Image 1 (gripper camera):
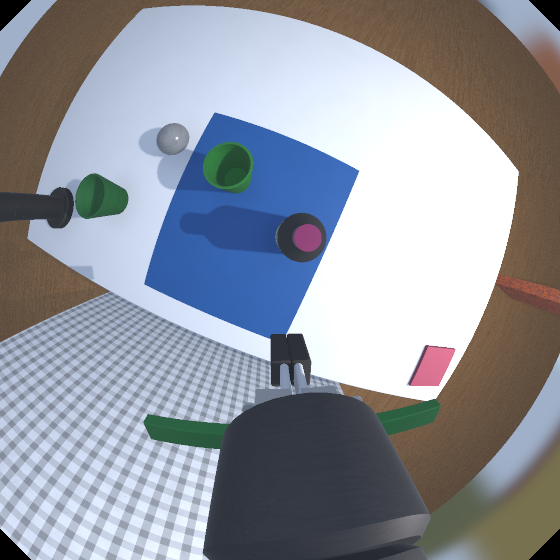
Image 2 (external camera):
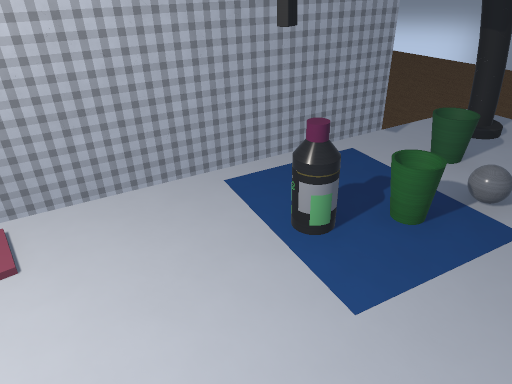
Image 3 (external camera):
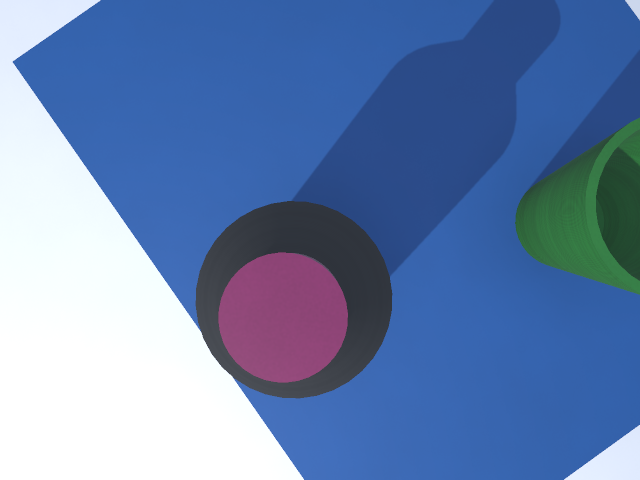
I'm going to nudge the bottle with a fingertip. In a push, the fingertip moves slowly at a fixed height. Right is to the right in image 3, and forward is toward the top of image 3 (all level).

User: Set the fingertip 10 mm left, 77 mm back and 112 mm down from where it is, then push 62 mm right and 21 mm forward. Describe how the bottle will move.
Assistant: It starts to tip over.
